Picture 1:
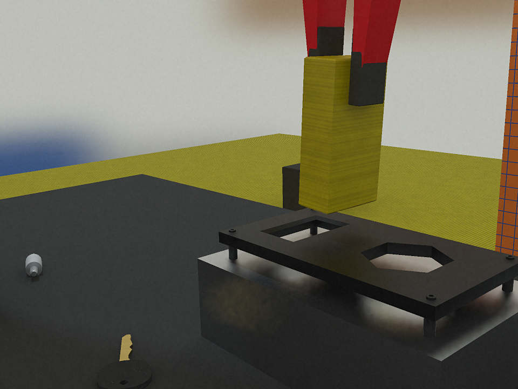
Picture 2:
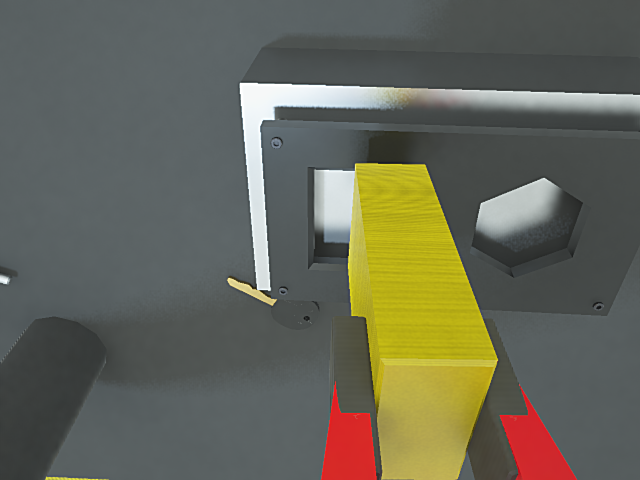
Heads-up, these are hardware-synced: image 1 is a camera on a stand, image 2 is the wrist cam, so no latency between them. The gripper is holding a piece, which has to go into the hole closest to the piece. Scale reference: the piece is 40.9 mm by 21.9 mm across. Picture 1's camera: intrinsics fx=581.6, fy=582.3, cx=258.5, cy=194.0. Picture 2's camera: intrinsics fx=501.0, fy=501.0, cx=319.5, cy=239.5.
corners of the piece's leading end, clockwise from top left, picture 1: (300, 205), (347, 193), (374, 201), (327, 214)
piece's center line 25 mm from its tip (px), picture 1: (340, 160)
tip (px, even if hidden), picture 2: (383, 217)

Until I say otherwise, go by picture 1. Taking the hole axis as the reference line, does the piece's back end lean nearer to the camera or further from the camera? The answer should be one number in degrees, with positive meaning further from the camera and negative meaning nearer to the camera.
-2.8

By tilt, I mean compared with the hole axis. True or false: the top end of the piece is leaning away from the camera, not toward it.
False
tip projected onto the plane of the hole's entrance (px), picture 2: (382, 195)

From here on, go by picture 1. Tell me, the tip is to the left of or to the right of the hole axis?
right
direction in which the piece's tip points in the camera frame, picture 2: [0.00, -0.58, 0.81]
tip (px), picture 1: (338, 203)
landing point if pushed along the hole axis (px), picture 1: (337, 227)

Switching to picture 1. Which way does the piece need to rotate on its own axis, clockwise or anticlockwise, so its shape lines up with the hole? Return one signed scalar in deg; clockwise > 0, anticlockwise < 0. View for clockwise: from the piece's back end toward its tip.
-0.9

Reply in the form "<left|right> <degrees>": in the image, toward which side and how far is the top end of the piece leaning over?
right 2.5
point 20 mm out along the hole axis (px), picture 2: (342, 255)
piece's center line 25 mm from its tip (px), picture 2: (392, 263)
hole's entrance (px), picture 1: (305, 227)
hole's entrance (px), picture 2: (343, 223)
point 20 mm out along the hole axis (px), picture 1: (305, 193)
